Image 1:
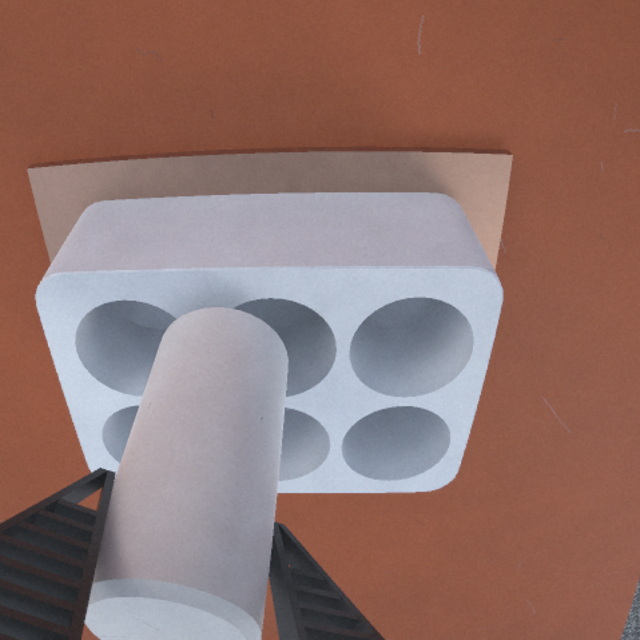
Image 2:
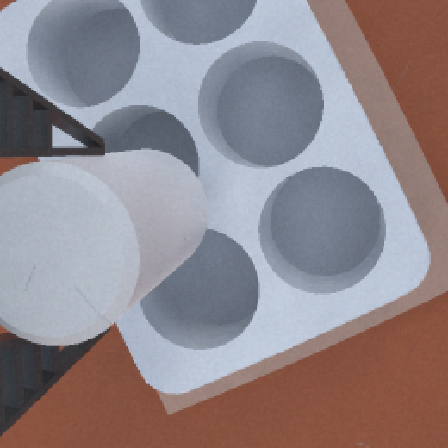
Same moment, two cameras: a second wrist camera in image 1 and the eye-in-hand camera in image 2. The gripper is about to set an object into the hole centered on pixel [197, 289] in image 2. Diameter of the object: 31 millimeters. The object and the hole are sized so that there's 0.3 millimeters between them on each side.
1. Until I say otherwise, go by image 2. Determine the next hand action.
Swing the object's tail end 2° toward the top of the picture, pivoting on its leading end. Move the object 12.0 mm to the right and 20.0 mm toward the bottom of the picture. Then push it straight in.
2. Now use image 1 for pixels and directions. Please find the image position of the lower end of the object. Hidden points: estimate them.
(224, 355)
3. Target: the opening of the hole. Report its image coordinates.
(134, 351)
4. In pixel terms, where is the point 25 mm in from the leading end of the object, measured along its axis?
(208, 430)
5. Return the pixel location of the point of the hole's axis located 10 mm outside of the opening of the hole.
(126, 377)
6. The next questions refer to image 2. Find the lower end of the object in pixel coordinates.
(148, 210)
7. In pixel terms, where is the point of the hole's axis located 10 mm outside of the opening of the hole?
(190, 296)
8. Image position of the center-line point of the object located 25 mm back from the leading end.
(121, 222)
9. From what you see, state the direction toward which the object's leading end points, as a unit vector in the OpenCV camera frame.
[0.23, -0.05, 0.97]
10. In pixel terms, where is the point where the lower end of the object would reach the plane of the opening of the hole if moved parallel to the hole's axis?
(151, 209)
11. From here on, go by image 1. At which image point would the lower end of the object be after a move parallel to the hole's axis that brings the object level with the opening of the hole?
(225, 345)
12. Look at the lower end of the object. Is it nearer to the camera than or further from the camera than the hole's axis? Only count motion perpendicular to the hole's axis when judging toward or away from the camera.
Nearer
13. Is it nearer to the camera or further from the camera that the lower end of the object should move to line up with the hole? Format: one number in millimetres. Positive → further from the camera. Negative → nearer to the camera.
+8.5
